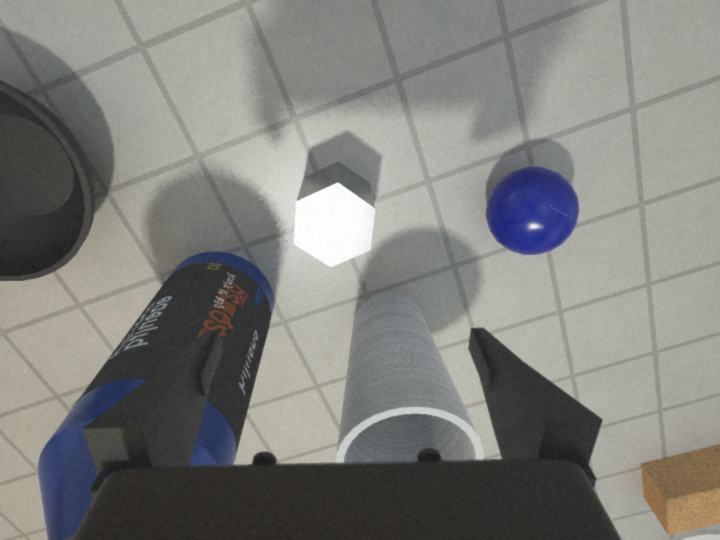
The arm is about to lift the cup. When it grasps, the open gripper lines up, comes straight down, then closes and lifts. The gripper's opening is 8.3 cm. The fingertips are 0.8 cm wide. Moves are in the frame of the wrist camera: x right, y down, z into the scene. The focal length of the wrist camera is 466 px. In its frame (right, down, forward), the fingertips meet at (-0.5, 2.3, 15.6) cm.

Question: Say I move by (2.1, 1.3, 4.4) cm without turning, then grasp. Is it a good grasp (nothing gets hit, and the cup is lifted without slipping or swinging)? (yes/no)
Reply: no

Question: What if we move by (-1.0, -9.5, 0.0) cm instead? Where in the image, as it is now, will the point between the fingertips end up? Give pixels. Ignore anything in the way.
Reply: (316, 56)

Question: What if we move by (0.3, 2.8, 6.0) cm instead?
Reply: (357, 381)

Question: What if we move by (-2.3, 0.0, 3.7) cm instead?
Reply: (292, 326)

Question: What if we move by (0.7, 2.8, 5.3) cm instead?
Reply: (366, 384)
